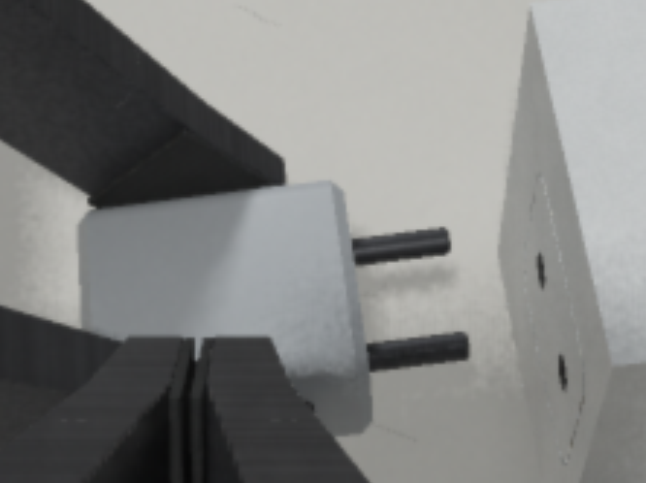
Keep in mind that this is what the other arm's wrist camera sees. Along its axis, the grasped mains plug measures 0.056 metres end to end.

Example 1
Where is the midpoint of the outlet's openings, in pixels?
(551, 321)
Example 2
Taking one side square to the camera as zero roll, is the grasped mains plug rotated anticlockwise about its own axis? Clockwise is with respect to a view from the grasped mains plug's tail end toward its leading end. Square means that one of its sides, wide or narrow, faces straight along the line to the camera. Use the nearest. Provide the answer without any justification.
Yes
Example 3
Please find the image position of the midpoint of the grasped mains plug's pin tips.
(458, 292)
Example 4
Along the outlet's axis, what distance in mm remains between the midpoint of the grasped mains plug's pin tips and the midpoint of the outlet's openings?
16 mm
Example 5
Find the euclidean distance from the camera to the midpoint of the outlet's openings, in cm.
25.0 cm
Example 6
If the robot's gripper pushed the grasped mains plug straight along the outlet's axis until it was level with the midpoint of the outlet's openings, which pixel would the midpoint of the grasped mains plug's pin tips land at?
(560, 280)
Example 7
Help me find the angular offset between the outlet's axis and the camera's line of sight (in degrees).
79.8°
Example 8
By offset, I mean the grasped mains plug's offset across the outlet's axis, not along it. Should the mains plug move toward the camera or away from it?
away
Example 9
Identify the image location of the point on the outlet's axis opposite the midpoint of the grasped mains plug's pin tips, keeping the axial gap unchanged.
(454, 332)
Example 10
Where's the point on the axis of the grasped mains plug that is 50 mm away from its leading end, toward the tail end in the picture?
(132, 333)
